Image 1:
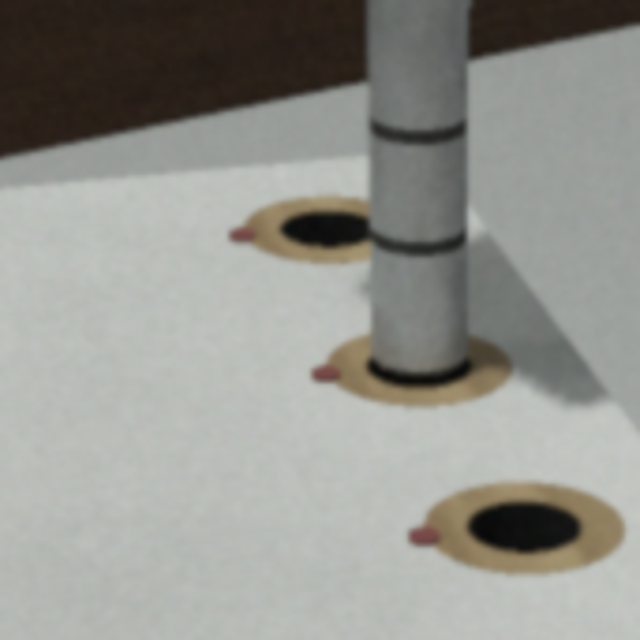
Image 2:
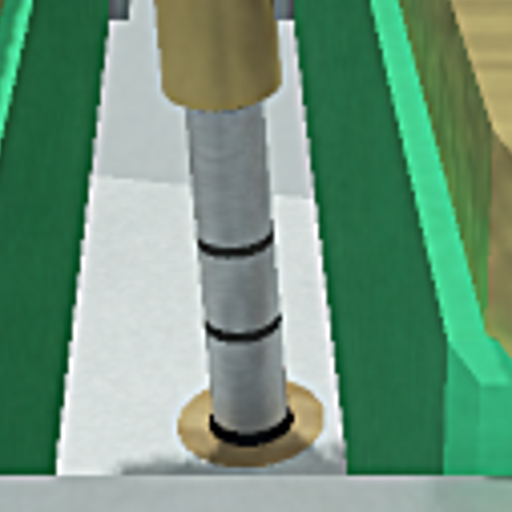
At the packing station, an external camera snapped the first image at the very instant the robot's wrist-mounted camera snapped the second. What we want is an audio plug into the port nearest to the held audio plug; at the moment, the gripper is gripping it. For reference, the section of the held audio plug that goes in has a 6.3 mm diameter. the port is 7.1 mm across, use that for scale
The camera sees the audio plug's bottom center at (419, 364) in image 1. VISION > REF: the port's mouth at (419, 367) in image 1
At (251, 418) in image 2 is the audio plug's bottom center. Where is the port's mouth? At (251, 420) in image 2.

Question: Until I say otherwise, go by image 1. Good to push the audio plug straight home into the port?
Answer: Yes. It's lined up and straight, so slide it straight in.
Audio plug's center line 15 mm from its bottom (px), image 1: (418, 149)
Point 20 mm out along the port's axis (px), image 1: (419, 76)
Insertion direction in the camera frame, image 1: [-0.03, 0.83, 0.56]
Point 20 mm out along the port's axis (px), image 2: (231, 200)
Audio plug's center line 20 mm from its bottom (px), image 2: (232, 198)
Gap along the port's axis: 0 mm
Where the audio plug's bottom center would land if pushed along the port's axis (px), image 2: (251, 420)
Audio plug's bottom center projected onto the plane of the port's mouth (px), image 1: (419, 366)
